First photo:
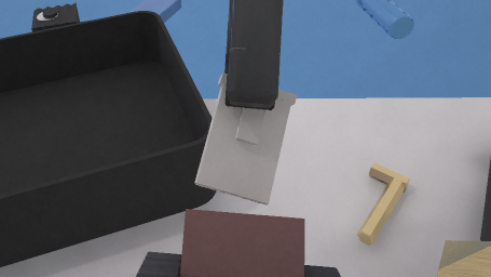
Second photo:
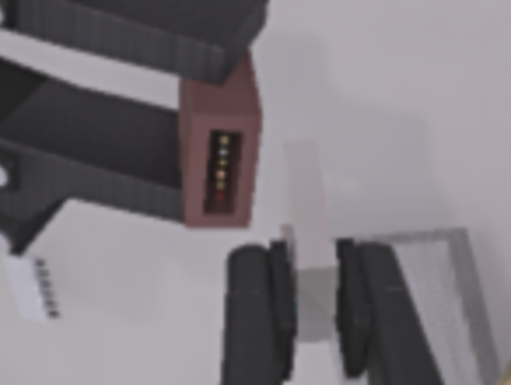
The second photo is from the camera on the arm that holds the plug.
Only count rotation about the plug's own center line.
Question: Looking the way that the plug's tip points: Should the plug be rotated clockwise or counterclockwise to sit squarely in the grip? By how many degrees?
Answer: 5 degrees clockwise

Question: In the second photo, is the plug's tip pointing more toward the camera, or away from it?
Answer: away

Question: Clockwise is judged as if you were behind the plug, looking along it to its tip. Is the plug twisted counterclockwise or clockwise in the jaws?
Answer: counterclockwise
